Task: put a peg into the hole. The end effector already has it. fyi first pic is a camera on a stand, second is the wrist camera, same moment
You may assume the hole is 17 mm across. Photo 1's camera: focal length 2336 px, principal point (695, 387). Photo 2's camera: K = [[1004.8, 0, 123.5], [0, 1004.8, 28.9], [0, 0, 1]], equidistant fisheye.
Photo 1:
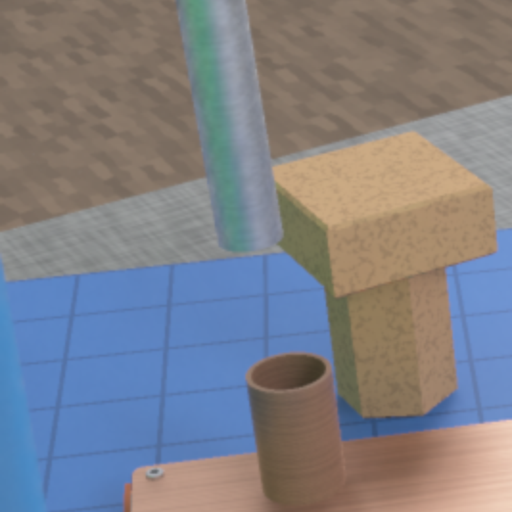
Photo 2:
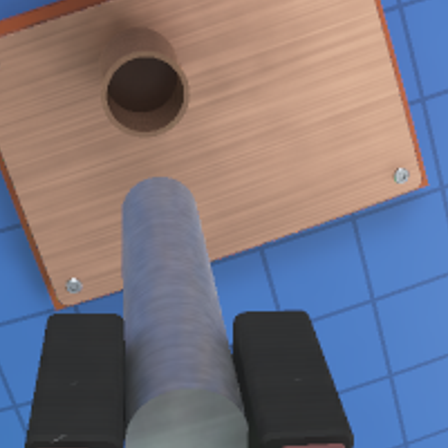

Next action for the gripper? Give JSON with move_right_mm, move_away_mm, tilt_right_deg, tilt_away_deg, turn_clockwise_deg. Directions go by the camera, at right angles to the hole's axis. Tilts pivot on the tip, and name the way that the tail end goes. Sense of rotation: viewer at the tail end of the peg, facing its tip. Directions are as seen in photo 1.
{"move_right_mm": 4.0, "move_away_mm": 12.0, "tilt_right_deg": 1, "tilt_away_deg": -2, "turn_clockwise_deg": 0}
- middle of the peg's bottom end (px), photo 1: (250, 238)
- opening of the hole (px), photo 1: (288, 372)
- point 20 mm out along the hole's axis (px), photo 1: (277, 293)
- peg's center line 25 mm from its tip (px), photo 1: (232, 129)
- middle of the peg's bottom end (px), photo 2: (159, 212)
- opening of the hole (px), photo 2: (145, 94)
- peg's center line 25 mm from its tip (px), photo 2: (165, 264)
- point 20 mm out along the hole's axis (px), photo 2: (151, 118)
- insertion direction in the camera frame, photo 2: [-0.04, -0.17, 0.98]
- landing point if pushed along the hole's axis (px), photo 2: (146, 150)
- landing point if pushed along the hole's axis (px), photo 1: (274, 399)

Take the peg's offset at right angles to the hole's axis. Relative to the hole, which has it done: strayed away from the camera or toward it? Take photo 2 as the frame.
away

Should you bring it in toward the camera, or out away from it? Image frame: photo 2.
In toward the camera
